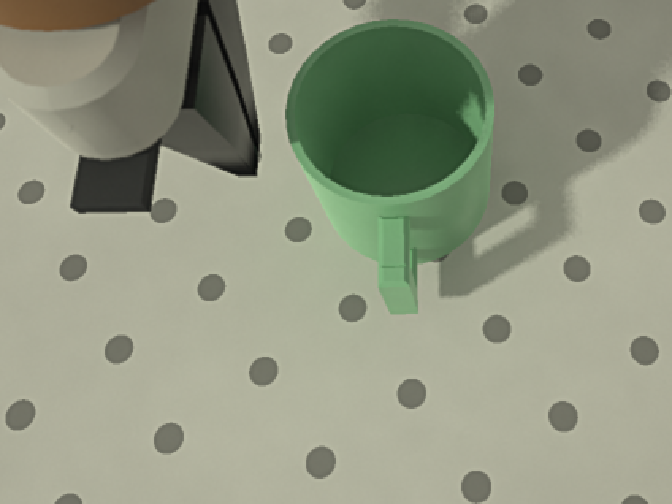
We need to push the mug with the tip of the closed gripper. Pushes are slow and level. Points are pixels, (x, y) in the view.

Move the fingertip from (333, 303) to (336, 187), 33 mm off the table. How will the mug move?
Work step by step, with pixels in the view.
In the view, it goes mostly up.
The center of mass is at (400, 168).
The push's line passes left of the center of mass.
Pushing up, left of the center of mass, turns it clockwise.
Answer: It slides, and turns clockwise by about 30° (seen from above).
